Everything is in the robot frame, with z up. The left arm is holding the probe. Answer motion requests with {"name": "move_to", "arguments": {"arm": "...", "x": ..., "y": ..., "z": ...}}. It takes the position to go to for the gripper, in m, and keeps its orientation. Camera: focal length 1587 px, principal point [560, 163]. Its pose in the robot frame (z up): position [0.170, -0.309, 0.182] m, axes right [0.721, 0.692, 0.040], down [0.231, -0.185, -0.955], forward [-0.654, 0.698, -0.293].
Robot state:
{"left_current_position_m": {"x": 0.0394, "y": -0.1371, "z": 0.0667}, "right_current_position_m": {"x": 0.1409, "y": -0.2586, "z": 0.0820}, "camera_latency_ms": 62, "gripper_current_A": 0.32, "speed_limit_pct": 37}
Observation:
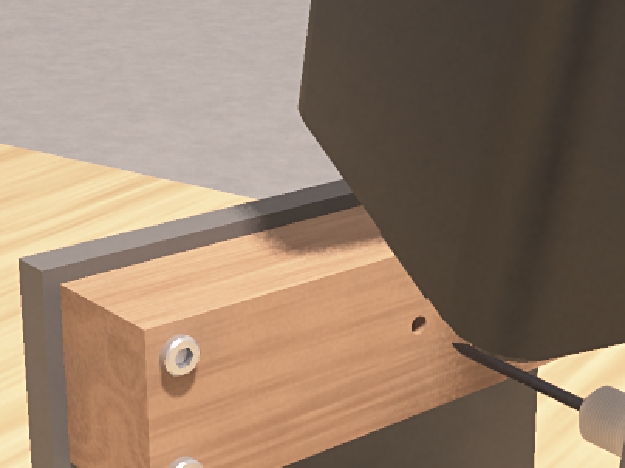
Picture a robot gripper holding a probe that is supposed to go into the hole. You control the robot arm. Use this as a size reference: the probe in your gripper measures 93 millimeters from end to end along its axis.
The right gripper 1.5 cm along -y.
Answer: {"name": "move_to", "arguments": {"arm": "right", "x": 0.1409, "y": -0.2736, "z": 0.0820}}
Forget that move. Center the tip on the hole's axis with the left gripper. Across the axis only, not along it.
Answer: {"name": "move_to", "arguments": {"arm": "left", "x": 0.0394, "y": -0.1366, "z": 0.0670}}
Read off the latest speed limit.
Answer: 37%
